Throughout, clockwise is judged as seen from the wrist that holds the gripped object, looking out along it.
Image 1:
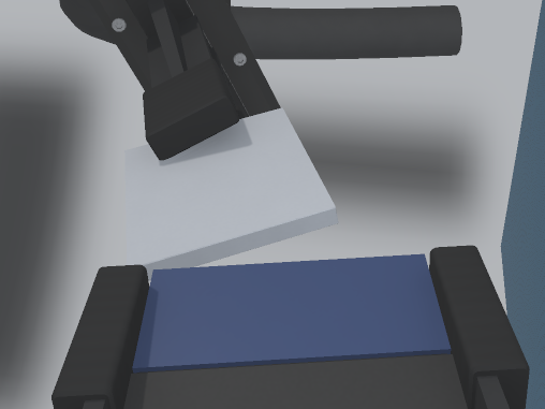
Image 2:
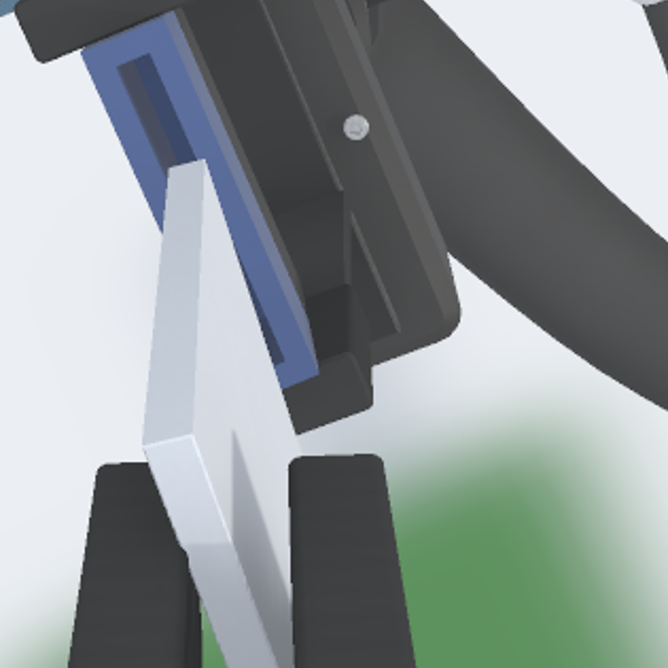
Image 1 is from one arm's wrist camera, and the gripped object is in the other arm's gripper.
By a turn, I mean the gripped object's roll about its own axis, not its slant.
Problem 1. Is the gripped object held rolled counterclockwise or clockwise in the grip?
Counterclockwise
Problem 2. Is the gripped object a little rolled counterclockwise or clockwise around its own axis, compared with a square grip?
Counterclockwise
